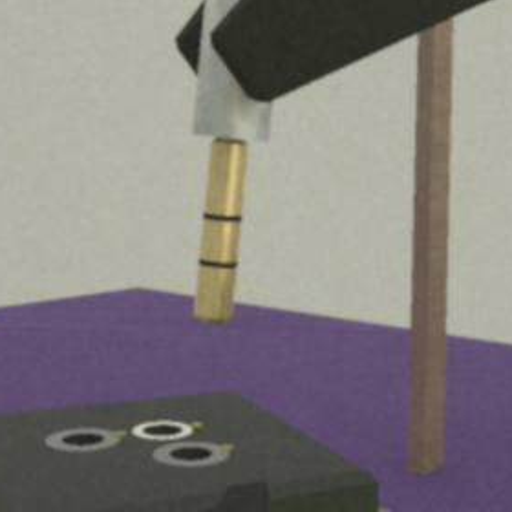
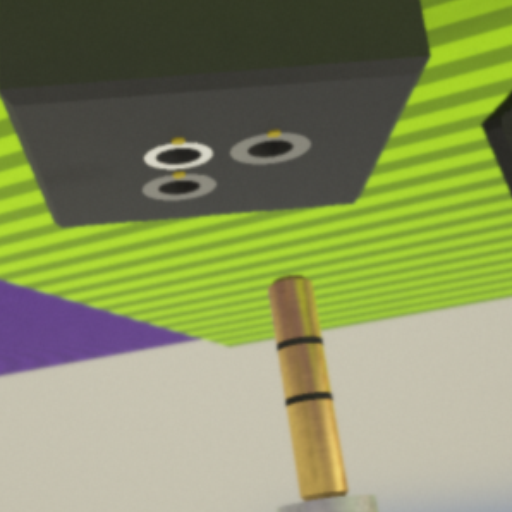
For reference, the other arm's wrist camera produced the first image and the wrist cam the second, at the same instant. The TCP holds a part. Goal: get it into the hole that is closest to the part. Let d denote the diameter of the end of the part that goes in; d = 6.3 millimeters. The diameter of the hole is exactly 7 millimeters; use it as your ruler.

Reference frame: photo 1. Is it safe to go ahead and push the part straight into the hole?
Not yet. Tilt the part's rear end 4° to the left, pivoting on its tip. Move the part 2.6 mm to the left and 1.1 mm toward the viewer. Then slide it straight in.
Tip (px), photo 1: (212, 320)
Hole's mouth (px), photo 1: (191, 453)
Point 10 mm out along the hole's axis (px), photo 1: (193, 390)
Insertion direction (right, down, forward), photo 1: [-0.03, 1.00, -0.06]
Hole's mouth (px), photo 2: (270, 148)
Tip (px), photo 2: (289, 279)
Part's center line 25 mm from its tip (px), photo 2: (319, 462)
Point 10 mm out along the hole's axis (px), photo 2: (278, 211)
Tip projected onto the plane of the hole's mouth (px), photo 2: (271, 141)
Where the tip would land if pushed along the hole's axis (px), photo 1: (207, 451)
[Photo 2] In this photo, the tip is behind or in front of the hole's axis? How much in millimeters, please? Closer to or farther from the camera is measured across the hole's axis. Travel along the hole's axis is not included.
In front, 2.8 mm
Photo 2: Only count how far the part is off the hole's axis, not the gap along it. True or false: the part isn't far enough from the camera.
True
